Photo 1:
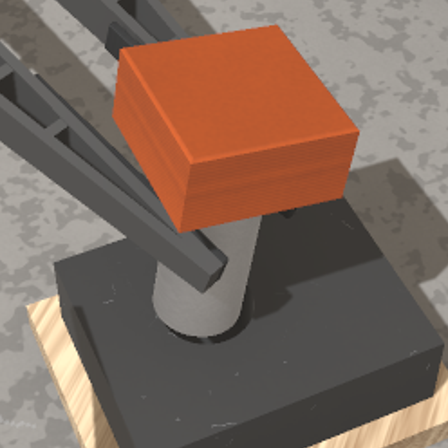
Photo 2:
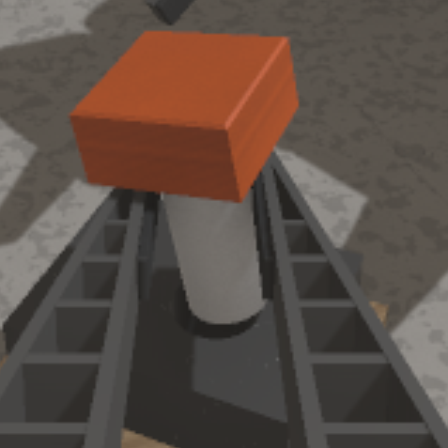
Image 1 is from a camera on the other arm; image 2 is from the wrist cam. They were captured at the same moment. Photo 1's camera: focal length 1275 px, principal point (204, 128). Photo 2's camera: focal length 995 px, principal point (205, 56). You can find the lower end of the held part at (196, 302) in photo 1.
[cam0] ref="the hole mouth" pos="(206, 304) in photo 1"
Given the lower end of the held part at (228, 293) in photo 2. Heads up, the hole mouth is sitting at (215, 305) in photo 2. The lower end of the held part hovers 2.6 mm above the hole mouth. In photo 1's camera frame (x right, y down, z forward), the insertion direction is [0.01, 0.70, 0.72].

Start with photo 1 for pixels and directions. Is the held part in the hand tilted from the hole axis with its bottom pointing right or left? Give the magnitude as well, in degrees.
left, 8 degrees
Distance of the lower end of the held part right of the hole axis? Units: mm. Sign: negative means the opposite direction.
-1.5
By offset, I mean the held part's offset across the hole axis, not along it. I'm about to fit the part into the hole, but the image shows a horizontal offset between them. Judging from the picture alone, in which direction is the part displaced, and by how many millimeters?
Left, 1.5 mm.
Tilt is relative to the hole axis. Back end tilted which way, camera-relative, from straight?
Away from the camera.
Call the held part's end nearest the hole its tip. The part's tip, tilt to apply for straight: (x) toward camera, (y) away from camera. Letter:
y
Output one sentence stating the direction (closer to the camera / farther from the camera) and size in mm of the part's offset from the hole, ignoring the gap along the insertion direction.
The part is 1.5 mm closer to the camera.
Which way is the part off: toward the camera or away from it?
Toward the camera, 1.5 mm.
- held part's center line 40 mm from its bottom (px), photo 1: (235, 101)
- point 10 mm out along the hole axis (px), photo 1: (205, 264)
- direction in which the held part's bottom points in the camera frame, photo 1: [-0.13, 0.76, 0.63]
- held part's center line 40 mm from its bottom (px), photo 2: (184, 88)
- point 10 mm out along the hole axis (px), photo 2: (216, 259)
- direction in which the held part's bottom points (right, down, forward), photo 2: [0.17, 0.86, 0.47]
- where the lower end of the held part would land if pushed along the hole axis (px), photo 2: (228, 305)
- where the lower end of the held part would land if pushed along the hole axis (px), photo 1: (197, 312)
